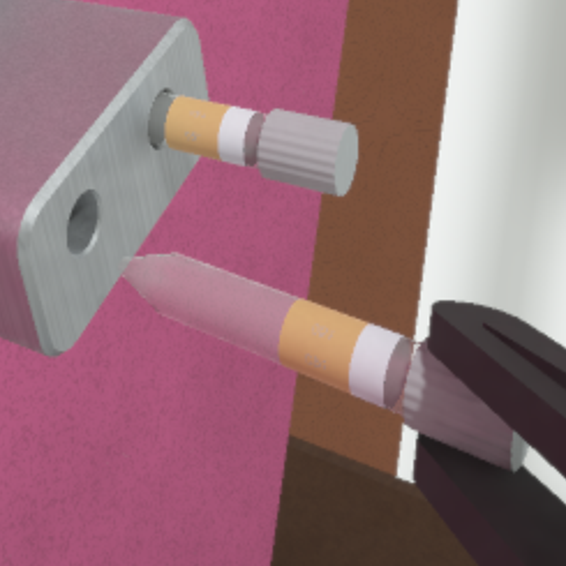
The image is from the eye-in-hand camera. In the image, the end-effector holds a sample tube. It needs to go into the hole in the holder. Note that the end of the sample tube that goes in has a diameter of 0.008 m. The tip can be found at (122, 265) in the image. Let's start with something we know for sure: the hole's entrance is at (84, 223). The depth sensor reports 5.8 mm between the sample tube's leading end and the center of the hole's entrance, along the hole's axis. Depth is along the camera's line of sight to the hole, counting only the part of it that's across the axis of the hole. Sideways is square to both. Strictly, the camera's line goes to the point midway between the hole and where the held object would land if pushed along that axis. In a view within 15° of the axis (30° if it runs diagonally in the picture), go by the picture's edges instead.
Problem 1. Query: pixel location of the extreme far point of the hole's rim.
(98, 228)

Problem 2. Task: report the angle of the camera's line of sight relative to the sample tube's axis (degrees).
61 degrees

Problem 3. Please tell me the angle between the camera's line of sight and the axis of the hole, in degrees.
62 degrees

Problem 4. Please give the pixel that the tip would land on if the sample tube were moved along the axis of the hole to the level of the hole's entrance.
(86, 253)

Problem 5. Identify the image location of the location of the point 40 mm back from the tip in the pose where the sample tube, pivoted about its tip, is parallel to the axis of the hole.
(438, 367)

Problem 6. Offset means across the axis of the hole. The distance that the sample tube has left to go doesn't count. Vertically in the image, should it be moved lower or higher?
Higher

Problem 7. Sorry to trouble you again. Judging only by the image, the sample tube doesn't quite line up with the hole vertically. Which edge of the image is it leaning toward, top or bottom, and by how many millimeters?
Bottom, 3.7 mm

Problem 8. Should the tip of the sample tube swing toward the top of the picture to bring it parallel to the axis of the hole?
No

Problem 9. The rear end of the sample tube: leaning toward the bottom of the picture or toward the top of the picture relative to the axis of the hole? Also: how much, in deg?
Down, 3 degrees

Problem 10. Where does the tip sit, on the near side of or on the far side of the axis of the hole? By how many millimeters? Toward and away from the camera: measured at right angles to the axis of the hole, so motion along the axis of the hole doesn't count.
Far side, 2.5 mm

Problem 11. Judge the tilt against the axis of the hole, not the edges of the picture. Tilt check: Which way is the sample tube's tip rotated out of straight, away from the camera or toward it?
The tip is rotated 4° away from the camera.

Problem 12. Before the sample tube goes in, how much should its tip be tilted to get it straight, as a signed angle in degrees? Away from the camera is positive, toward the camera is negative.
-4°
